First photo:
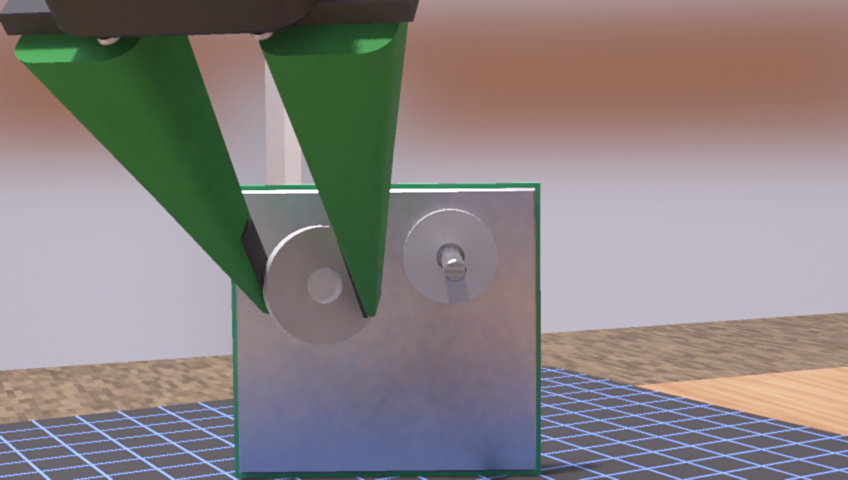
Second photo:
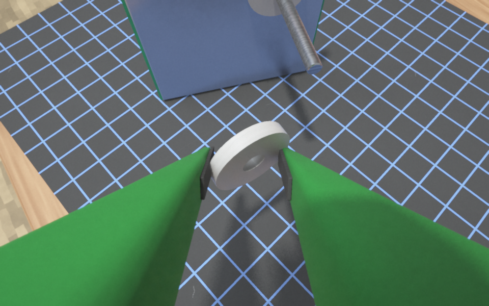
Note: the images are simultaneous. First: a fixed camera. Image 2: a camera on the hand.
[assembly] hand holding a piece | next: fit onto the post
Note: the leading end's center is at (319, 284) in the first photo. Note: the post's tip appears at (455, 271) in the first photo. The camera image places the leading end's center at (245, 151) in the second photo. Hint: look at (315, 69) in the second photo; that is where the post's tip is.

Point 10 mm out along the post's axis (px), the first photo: (456, 274)
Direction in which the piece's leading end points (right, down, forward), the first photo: [-0.31, -0.04, 0.95]
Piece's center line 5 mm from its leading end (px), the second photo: (253, 161)
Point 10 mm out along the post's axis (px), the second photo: (323, 88)
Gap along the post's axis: 29.5 mm
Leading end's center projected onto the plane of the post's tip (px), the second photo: (227, 88)
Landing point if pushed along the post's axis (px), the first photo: (327, 273)
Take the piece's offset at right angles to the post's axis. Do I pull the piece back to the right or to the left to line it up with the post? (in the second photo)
right
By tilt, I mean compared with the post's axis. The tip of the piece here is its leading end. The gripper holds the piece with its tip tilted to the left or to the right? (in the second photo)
The tip is tilted to the left.
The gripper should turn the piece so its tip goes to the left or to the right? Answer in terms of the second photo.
So the tip goes to the right.
